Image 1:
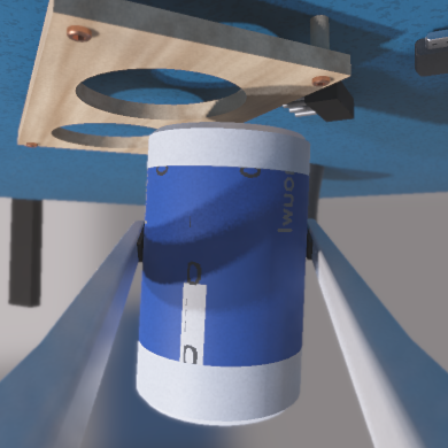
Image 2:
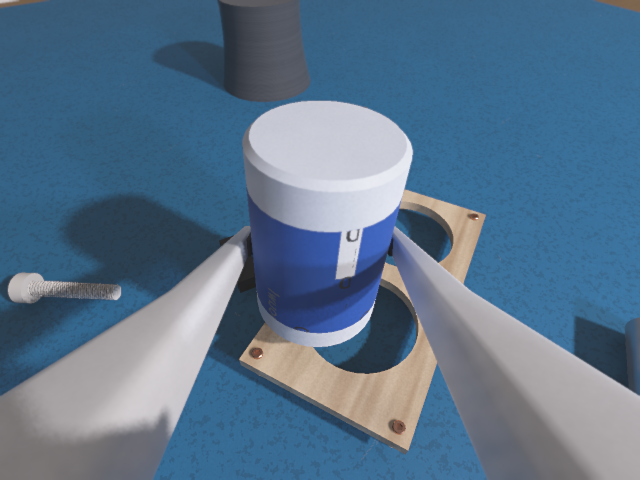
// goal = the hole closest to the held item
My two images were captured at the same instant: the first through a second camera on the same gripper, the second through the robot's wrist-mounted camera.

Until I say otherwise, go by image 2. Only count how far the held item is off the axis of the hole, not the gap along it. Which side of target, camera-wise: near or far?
Far.
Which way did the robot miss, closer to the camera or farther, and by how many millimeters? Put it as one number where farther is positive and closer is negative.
+1.8 mm
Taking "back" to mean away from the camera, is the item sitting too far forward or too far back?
too far back
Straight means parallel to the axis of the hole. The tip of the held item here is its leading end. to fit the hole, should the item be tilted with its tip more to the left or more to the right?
right
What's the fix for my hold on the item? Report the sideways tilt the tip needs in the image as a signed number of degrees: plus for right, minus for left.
2.9°
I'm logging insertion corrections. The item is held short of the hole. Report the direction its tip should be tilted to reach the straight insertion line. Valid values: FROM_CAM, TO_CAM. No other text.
FROM_CAM
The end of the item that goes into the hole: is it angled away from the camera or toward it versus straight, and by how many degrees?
Toward the camera, 3.3°
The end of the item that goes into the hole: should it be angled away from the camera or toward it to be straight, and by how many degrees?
Away from the camera, 3.3°
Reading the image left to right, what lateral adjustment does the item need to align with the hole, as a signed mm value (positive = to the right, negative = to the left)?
+20.5 mm
